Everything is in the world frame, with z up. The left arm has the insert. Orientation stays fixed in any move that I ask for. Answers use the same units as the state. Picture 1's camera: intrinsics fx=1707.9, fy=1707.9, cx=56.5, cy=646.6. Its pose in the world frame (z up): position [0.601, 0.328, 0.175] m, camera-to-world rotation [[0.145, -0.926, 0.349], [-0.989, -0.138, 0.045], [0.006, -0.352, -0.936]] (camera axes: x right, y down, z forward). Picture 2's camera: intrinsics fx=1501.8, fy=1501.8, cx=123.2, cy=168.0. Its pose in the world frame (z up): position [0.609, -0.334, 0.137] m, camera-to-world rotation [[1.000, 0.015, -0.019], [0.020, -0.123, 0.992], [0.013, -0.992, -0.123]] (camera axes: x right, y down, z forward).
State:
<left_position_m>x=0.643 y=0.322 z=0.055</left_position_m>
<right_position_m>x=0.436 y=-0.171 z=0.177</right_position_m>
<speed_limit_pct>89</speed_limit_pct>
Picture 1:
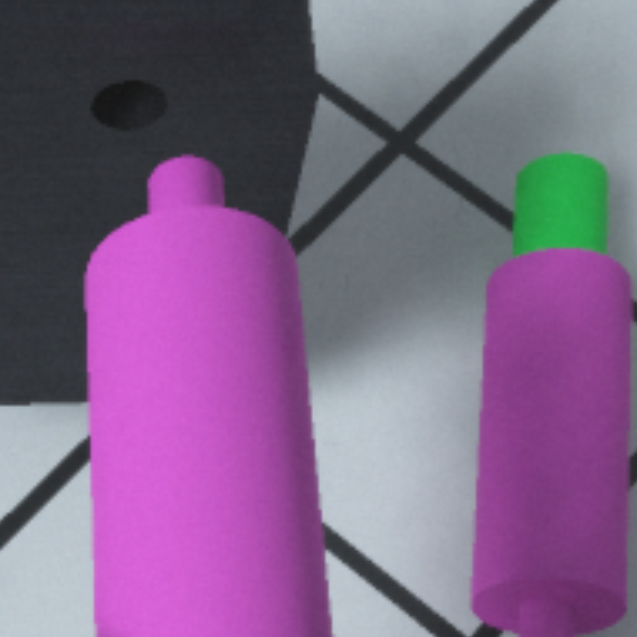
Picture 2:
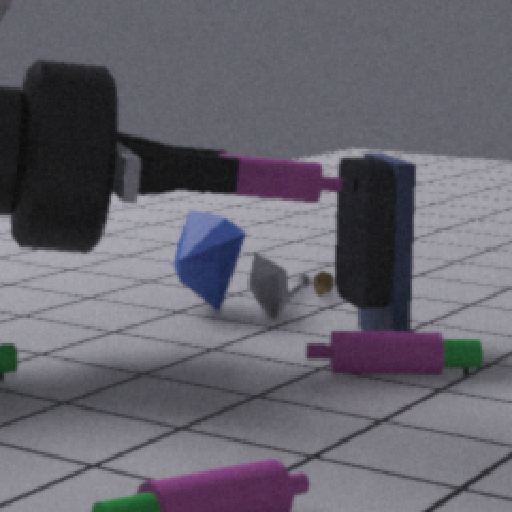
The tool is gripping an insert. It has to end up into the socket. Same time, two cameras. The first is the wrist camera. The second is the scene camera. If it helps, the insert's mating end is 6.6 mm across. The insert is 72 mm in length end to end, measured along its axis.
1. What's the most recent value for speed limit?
89%
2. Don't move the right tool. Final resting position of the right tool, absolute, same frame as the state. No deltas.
x=0.436 y=-0.171 z=0.177
